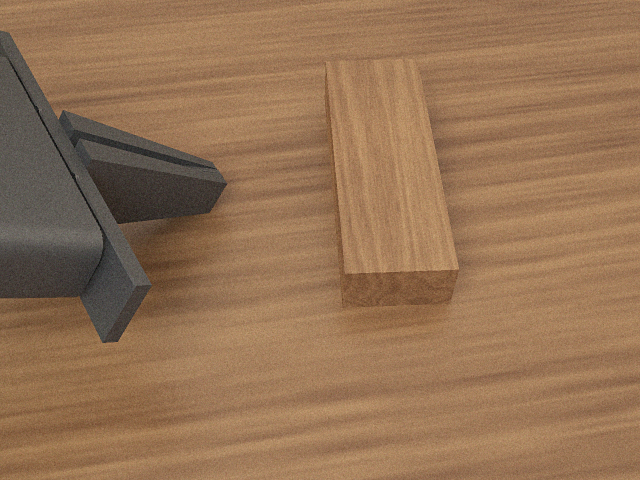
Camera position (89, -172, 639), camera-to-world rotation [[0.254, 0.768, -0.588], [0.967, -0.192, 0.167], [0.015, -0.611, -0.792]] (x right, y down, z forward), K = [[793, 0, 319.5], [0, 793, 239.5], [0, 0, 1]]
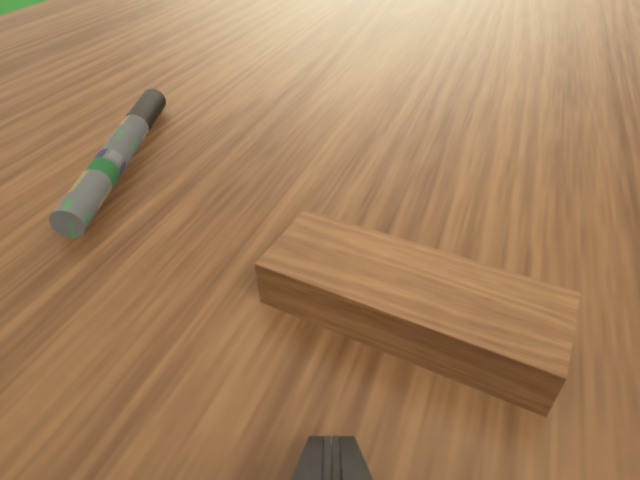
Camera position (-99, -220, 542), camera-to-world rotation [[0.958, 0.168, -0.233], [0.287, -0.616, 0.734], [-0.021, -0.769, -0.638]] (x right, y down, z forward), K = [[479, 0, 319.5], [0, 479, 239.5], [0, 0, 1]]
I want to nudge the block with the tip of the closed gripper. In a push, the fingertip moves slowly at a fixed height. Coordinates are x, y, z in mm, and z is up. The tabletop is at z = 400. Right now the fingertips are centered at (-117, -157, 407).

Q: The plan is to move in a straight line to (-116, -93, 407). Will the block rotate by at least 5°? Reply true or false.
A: true

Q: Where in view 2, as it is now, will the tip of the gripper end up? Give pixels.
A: (379, 300)

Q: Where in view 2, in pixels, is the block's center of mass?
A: (407, 297)

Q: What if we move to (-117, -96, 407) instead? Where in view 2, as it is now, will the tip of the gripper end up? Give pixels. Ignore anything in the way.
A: (375, 304)
